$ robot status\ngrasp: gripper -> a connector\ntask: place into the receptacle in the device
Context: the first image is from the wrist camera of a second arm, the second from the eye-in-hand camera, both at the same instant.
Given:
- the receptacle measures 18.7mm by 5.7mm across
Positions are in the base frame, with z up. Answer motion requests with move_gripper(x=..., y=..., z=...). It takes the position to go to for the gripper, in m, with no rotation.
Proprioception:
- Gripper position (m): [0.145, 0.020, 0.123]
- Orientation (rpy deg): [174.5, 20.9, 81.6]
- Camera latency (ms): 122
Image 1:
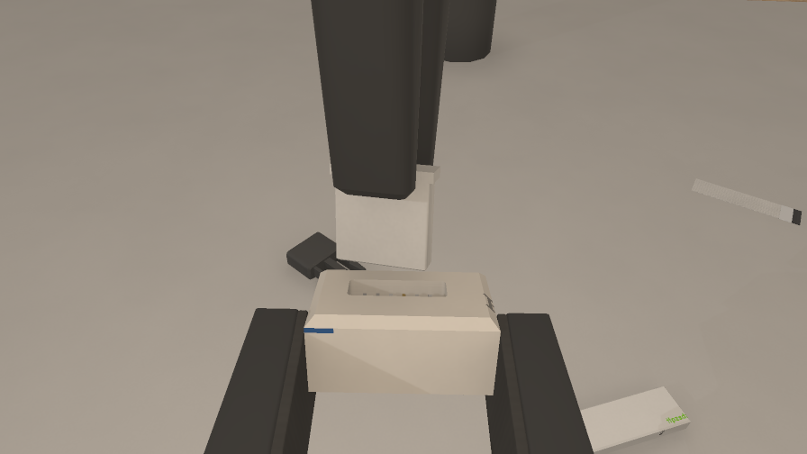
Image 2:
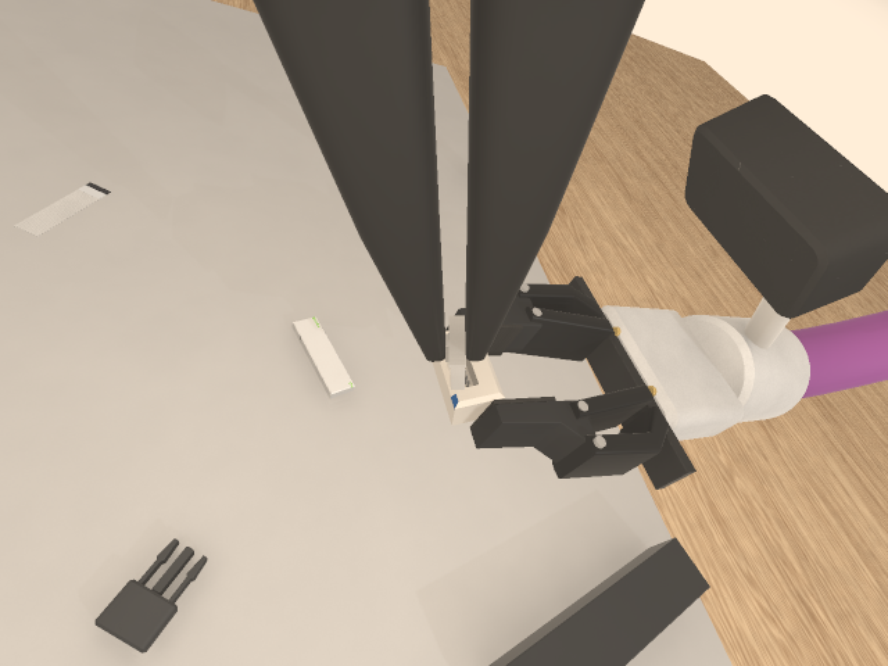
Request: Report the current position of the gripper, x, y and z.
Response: [0.145, 0.020, 0.123]
